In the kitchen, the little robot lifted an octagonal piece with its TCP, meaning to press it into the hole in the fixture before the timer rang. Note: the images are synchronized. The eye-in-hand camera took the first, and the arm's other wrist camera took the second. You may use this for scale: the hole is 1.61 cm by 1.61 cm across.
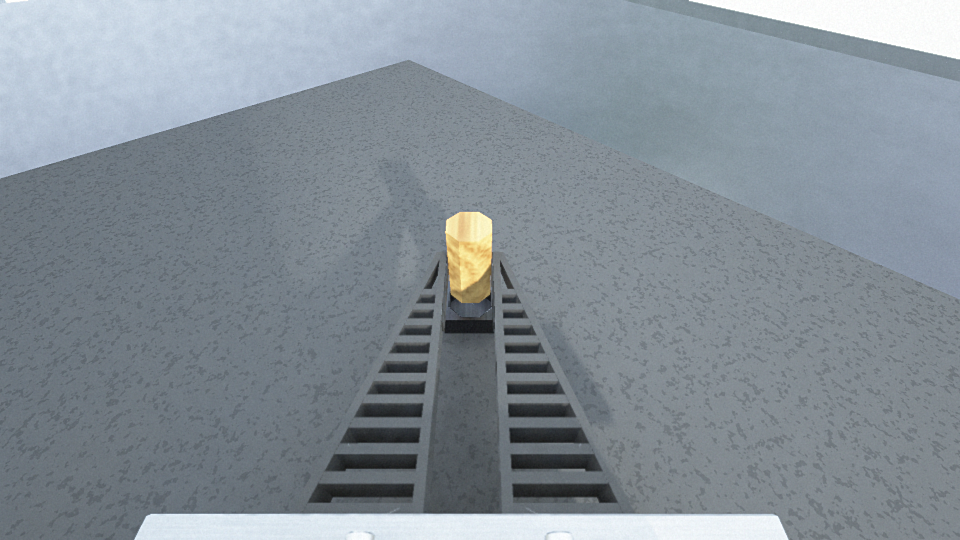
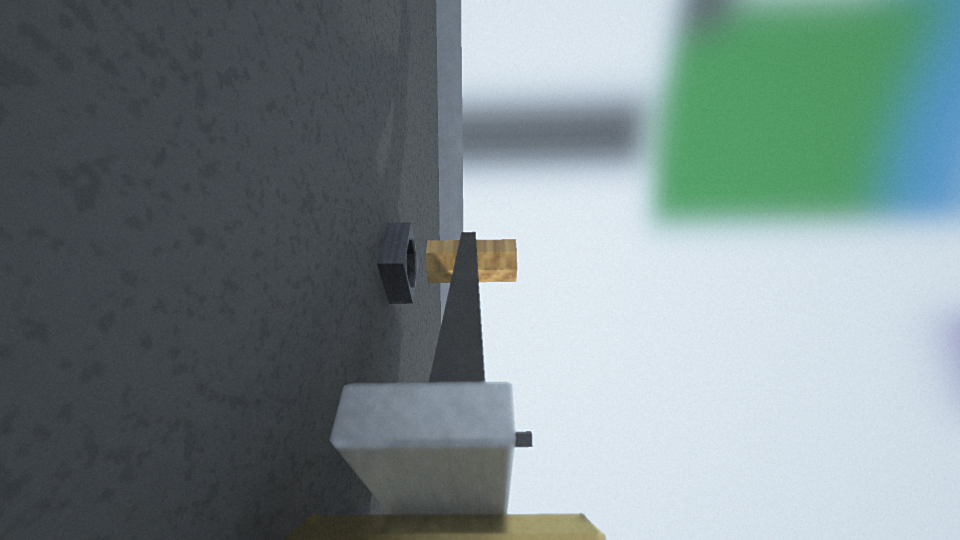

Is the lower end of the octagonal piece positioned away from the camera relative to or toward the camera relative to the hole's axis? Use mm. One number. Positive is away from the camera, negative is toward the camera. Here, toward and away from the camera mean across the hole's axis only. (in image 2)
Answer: +0.3
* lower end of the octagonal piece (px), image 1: (470, 287)
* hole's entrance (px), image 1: (470, 299)
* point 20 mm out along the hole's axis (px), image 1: (469, 261)
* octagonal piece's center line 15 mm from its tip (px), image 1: (469, 259)
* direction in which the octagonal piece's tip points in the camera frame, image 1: [0.00, 0.69, 0.72]
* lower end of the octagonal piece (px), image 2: (429, 261)
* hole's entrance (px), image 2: (412, 263)
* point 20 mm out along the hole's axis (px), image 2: (470, 262)
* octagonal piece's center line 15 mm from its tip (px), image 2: (472, 261)
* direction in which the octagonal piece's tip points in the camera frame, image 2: [-1.00, 0.02, 0.02]
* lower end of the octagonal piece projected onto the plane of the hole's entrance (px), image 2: (412, 262)
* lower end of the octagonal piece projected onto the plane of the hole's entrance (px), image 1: (470, 298)
